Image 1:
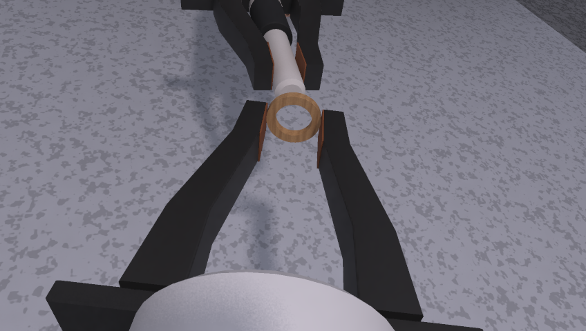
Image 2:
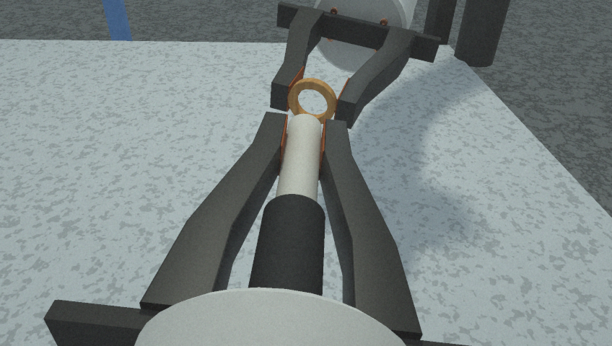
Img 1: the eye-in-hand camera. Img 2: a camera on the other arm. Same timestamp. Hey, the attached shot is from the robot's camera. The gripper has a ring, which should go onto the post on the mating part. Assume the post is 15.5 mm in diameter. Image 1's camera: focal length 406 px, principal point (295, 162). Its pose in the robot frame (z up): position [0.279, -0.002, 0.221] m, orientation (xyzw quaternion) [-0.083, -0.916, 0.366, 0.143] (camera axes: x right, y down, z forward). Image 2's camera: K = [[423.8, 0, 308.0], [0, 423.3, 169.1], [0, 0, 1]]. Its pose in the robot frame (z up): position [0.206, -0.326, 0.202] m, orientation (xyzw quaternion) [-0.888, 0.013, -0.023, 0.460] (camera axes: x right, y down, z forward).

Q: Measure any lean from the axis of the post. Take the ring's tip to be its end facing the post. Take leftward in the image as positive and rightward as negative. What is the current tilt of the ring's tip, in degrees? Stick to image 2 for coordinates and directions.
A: 13.9°
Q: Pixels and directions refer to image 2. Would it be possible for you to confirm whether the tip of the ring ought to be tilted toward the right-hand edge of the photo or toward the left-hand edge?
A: It ought to be tilted toward the right-hand edge.
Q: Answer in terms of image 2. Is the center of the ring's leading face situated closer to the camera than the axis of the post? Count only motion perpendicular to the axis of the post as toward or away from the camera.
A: Yes
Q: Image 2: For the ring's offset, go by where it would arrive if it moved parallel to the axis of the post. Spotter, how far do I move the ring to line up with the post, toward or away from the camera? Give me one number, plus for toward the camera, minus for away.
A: -0.9 mm
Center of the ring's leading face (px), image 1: (294, 115)
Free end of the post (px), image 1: (290, 94)
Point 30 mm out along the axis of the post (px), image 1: (302, 132)
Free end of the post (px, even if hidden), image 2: (305, 125)
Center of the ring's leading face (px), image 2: (311, 104)
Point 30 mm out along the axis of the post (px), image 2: (308, 94)
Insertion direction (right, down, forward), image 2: [-0.06, 0.62, -0.78]
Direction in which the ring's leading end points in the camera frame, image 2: [-0.30, 0.61, -0.74]
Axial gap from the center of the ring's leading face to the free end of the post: 0.0186 m
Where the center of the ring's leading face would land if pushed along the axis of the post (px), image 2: (308, 124)
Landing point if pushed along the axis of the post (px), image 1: (287, 93)
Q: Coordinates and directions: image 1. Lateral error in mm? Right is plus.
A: -1.3 mm
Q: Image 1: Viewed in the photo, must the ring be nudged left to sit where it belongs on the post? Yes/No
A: No
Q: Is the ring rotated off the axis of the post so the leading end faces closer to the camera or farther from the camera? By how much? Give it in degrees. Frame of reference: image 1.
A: 6.9° farther
